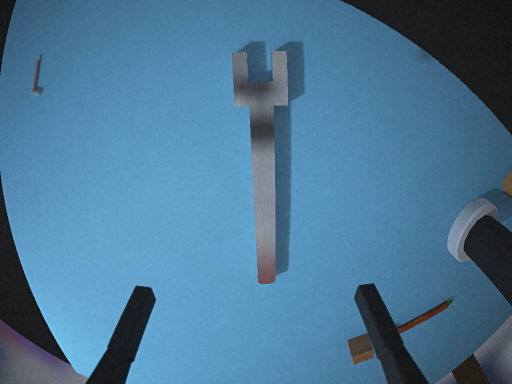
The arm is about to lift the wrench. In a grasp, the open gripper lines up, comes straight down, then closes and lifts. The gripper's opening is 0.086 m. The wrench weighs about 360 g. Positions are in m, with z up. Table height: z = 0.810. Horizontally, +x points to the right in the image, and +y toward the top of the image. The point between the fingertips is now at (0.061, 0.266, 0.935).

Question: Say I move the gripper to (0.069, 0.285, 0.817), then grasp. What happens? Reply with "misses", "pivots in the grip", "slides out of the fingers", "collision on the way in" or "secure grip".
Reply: secure grip

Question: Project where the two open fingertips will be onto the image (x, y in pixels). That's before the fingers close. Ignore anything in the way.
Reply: (210, 164) and (317, 164)

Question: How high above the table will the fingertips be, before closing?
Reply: 0.007 m
